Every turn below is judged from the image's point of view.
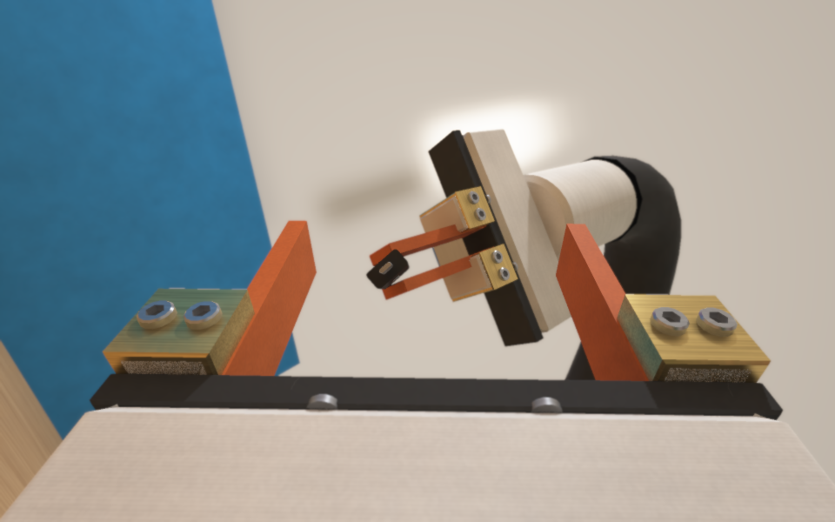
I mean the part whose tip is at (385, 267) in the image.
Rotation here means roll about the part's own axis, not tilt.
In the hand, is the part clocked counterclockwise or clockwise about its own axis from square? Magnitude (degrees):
20° counterclockwise
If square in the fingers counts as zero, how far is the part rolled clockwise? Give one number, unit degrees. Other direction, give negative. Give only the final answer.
-20
